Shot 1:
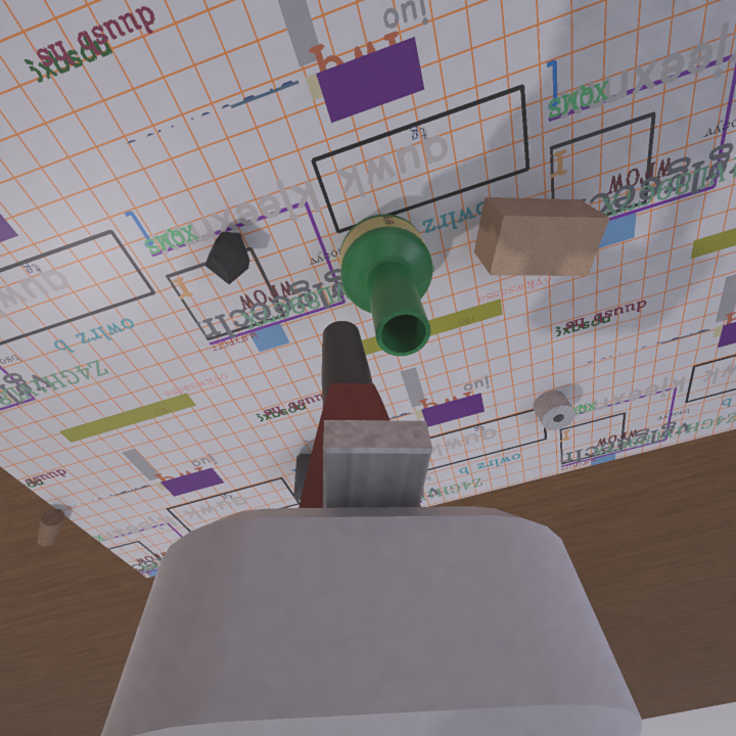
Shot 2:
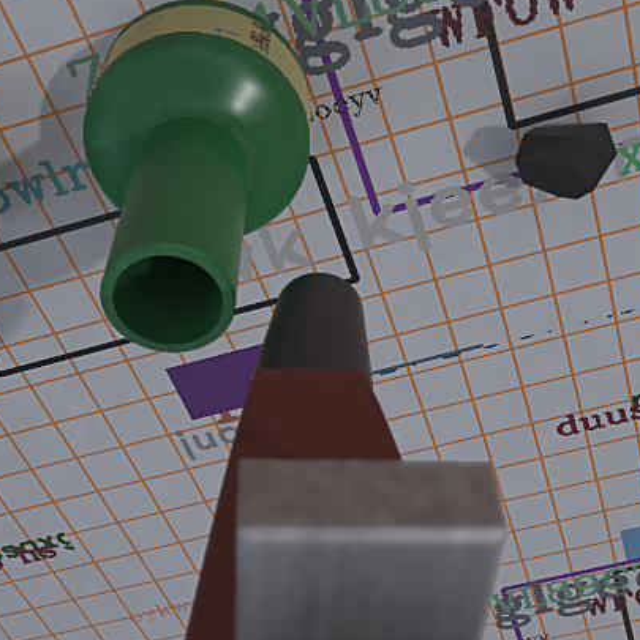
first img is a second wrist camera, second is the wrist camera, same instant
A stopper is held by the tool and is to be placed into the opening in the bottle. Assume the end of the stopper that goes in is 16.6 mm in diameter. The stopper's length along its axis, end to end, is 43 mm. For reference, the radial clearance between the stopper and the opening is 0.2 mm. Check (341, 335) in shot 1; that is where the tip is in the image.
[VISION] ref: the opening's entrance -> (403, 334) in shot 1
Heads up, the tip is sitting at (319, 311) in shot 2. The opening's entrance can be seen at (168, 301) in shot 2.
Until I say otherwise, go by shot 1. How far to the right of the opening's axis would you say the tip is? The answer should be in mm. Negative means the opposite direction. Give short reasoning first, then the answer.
Tip at (341, 335), opening at (403, 334)
Gap along the axis ≈ 1.2 mm
Pushed straight in, it lands at (340, 333)
Its miss has a component of 61.5 px to the left
Scale that way ≈ 2.67 px/mm
Offset = 61.5 / 2.67 = 23.0 mm
Final answer: -23.0

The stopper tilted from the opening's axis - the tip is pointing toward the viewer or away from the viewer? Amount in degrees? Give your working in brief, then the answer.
If it were straight, the stopper would be seen about 33° from end-on
It's seen about 41° from end-on
Its rear end leans 41 - 33 = 8° away from the viewer, so its tip points toward the viewer
Final answer: toward, 8 degrees

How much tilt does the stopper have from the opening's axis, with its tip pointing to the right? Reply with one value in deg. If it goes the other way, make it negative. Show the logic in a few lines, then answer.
Tip at (341, 335)
20 mm back along its center line: (345, 374)
If it were straight, that would be at (342, 367)
The difference has a component of 1.4 px to the right
At about 2.98 px/mm, that's 1.4 / 2.98 = 0.5 mm
Its rear end leans asin(0.5 / 20) = 1° that way, so its tip points to the left
Final answer: -1

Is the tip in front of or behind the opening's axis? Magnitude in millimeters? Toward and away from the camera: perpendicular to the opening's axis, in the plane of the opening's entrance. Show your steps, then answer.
Shot 1: tip at (341, 335), opening at (403, 334)
Shot 2: tip at (319, 311), opening at (168, 301)
Let g be the gap along the axis, d the offset away from shot 1's camera, and s the offset to the right in shot 1
s ≈ -23.1 mm
In shot 1 it looks -5.8 mm out along the axis: 0.56 g + 0.82 d + 0.1 s = -5.8
In shot 2 it looks -2.7 mm out along the axis: 0.59 g - 0.75 d + 0.31 s = -2.7
Solving: g = 1.2 mm, d = -5.0 mm
Final answer: in front, 5.0 mm
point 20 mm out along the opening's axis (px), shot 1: (412, 365)
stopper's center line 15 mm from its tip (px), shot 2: (314, 359)
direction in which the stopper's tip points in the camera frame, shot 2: [0.01, -0.48, 0.88]
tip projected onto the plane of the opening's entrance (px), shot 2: (319, 307)
